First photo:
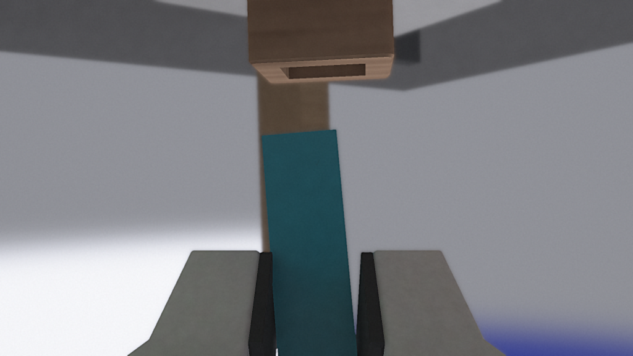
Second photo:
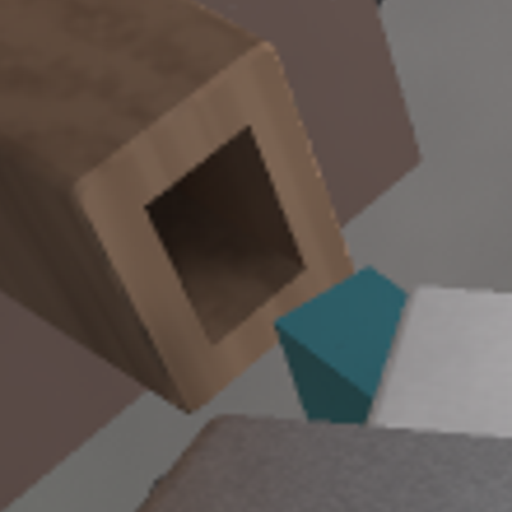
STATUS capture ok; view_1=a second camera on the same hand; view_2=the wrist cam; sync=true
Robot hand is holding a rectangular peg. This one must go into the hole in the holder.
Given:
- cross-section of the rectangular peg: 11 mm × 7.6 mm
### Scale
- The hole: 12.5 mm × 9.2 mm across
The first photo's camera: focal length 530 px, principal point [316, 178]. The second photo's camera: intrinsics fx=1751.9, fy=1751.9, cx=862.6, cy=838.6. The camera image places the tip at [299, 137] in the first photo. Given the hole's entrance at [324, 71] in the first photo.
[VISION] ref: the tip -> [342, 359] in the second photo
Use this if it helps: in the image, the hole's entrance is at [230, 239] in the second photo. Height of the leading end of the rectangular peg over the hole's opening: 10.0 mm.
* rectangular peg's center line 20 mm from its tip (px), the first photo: [310, 269]
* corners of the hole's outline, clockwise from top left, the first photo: [279, 67], [365, 63], [365, 75], [288, 79]
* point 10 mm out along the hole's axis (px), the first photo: [326, 136]
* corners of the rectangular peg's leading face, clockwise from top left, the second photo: [272, 321], [369, 265], [405, 394], [317, 449]
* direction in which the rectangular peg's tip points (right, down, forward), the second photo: [-0.72, -0.57, 0.38]
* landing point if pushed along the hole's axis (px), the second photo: [237, 294]
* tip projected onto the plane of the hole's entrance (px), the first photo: [298, 71]
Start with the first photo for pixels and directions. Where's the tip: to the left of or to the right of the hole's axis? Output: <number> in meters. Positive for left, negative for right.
+0.004
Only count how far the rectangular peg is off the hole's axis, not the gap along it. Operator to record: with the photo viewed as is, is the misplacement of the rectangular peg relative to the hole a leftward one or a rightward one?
Leftward
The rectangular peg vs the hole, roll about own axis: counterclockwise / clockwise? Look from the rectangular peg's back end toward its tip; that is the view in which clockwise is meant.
clockwise
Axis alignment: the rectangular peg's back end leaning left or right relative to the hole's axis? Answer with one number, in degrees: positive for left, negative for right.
-3.2
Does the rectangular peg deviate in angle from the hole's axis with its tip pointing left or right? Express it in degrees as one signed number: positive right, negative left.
-3.2
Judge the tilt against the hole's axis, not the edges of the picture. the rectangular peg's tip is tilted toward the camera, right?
no
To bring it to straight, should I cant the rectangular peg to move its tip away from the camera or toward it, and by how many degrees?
Tip toward the camera, 7.0°
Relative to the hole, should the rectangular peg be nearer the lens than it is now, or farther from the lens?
Farther
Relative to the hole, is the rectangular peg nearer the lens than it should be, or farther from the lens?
Nearer
